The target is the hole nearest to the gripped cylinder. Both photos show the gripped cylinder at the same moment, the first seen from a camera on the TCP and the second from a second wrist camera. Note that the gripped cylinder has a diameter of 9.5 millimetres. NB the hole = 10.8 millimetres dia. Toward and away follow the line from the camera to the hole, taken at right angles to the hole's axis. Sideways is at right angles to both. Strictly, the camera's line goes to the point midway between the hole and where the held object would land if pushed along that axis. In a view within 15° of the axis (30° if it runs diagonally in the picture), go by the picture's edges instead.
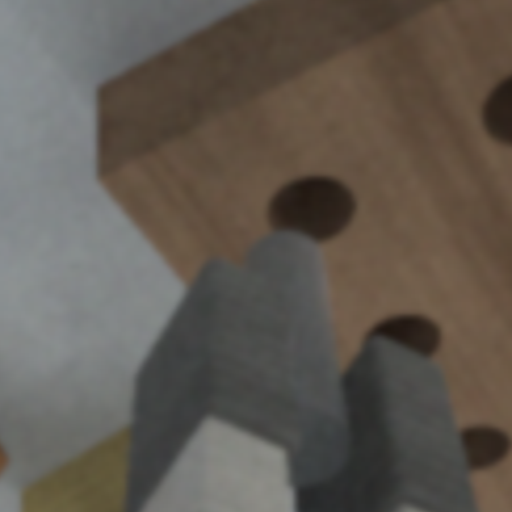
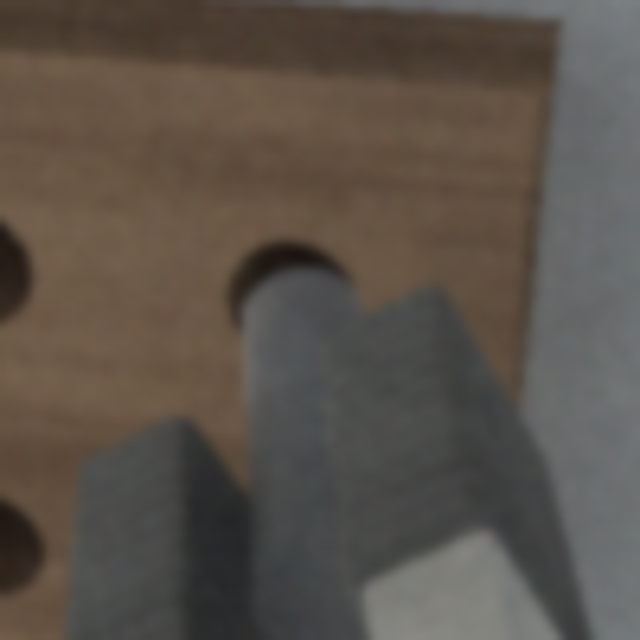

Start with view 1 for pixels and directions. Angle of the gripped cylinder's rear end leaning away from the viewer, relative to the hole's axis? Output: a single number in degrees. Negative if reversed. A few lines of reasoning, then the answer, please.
Leading end at (283, 267)
30 mm back along its center line: (297, 418)
If it were straight, that would be at (312, 471)
The difference has a component of 47.6 px toward the viewer
At about 6.31 px/mm, that's 47.6 / 6.31 = 7.5 mm
Its rear end leans asin(7.5 / 30) = 14° that way, so its leading end points away from the viewer
Answer: -14
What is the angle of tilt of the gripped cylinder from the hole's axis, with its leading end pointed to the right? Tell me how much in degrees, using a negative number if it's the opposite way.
1
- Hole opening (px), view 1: (311, 211)
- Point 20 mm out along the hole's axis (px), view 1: (331, 329)
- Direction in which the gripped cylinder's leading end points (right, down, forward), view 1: [0.03, -0.60, 0.80]
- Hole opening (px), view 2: (292, 302)
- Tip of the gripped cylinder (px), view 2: (304, 323)
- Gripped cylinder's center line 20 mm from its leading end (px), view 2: (317, 469)
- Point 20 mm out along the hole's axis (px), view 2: (236, 414)
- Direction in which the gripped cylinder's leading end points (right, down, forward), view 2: [0.03, -0.60, 0.80]
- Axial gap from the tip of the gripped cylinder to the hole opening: 10.7 mm
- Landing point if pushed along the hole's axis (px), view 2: (330, 267)
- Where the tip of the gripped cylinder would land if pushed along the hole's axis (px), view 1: (274, 206)
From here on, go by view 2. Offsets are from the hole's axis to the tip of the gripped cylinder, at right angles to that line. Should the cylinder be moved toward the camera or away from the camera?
away from the camera
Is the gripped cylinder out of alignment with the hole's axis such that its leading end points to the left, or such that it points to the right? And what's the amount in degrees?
15° left
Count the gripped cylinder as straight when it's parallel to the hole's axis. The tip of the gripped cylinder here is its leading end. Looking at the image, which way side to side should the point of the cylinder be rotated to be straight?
Right
